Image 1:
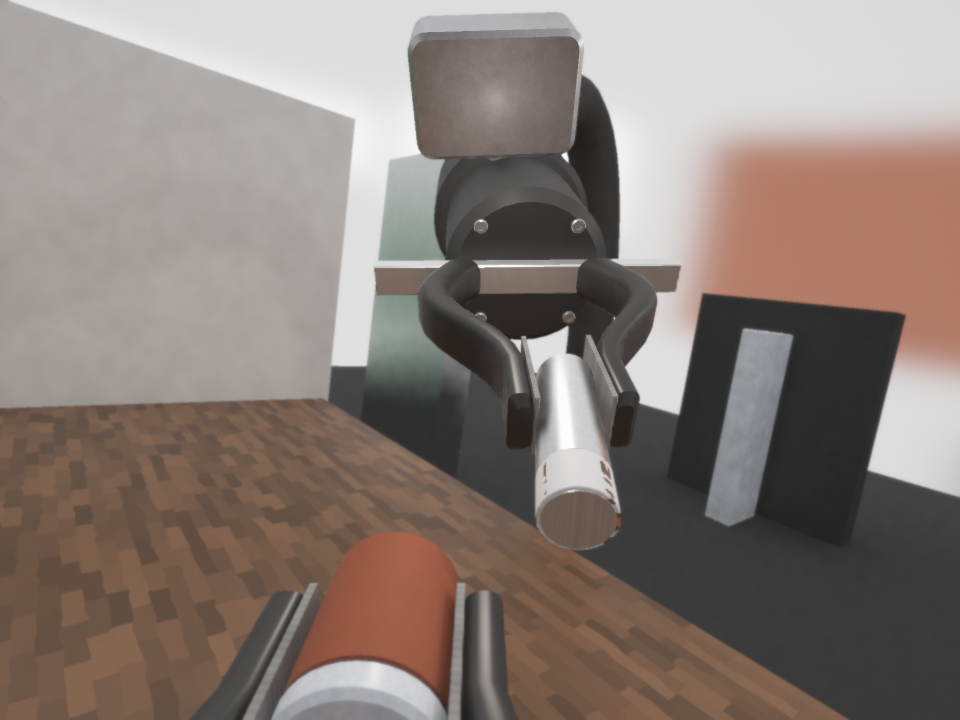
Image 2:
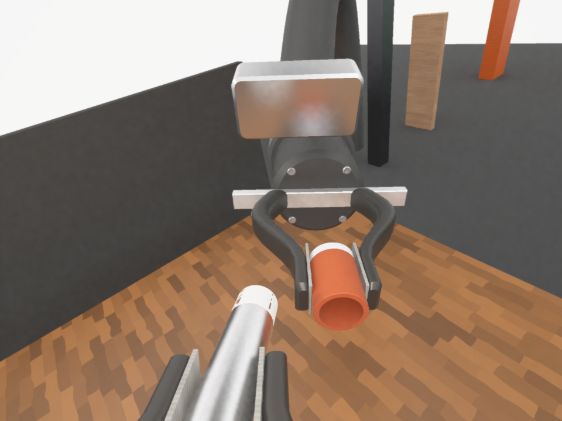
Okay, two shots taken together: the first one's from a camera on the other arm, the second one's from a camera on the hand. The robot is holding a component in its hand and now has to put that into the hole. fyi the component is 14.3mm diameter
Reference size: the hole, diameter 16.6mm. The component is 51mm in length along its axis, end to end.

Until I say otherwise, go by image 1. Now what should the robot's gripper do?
Swing the component's tail end 6° left and 14° away from the camera, pivoting on its leading end. Move the component 30.6 mm left and 9.1 mm away from the camera. Then slide it straight in.
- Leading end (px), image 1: [578, 520]
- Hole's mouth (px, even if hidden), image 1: [397, 586]
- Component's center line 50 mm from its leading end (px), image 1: [564, 378]
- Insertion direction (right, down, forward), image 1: [0.00, 0.23, -0.97]
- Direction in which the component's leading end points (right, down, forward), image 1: [-0.10, 0.45, -0.89]
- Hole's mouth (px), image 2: [341, 313]
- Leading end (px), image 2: [257, 302]
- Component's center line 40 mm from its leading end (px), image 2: [223, 404]
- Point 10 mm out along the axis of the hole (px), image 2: [345, 336]
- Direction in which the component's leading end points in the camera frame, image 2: [0.12, -0.29, 0.95]
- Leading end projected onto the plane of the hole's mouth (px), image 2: [258, 294]
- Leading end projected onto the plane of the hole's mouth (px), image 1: [582, 532]
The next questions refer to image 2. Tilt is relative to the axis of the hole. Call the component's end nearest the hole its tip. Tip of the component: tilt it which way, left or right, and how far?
5° to the left
